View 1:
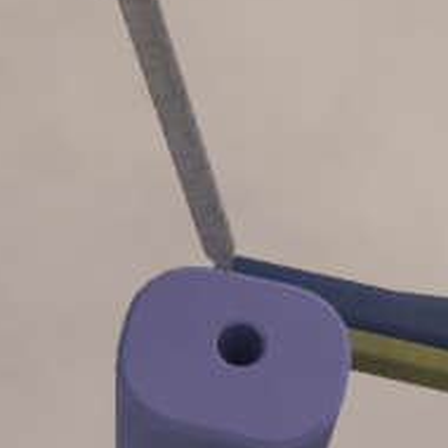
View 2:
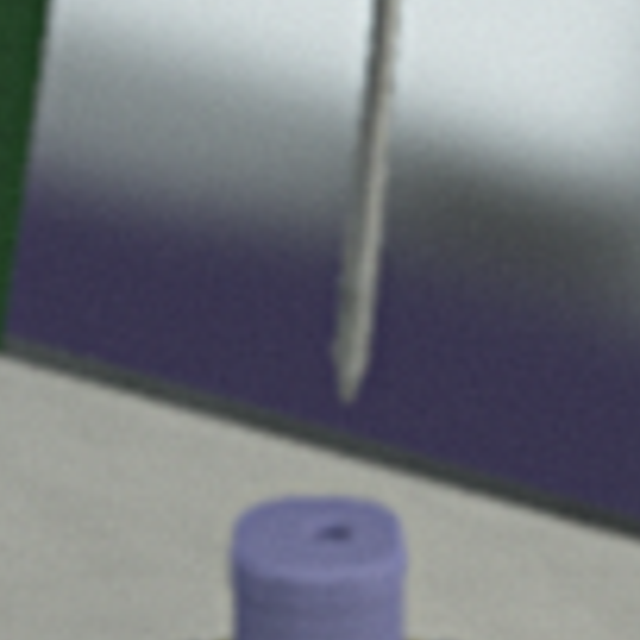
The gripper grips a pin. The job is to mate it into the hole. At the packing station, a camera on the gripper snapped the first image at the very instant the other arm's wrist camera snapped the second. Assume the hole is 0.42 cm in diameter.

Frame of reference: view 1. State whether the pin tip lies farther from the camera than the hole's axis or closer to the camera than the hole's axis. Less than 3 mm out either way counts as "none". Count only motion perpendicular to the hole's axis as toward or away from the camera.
none
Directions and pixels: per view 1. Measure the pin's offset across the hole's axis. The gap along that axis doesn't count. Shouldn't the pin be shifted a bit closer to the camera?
Yes
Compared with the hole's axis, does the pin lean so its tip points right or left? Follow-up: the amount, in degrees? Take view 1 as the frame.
14 deg right
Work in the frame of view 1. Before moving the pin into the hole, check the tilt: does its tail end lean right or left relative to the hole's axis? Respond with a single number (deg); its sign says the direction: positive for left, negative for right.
14
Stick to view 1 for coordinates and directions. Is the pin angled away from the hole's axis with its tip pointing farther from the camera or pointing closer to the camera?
closer
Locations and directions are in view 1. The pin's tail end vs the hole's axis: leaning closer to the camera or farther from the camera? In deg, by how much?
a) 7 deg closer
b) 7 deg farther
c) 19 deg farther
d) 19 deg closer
b
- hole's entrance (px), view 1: (240, 344)
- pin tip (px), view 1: (228, 272)
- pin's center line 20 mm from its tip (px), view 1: (182, 134)
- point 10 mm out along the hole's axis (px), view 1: (247, 301)
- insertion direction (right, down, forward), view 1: [0.05, 0.40, 0.92]
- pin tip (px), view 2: (346, 402)
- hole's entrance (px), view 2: (328, 531)
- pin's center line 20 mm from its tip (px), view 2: (370, 165)
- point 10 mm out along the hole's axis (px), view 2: (328, 424)
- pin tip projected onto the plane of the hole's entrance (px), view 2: (345, 523)
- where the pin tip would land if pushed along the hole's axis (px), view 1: (221, 322)
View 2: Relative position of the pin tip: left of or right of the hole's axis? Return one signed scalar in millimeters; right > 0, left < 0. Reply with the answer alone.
1.6
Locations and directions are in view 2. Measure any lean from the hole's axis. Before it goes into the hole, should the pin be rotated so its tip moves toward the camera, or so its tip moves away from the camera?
It should be rotated so its tip moves away from the camera.
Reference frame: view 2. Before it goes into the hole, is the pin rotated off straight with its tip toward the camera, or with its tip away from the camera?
It's rotated with its tip toward the camera.
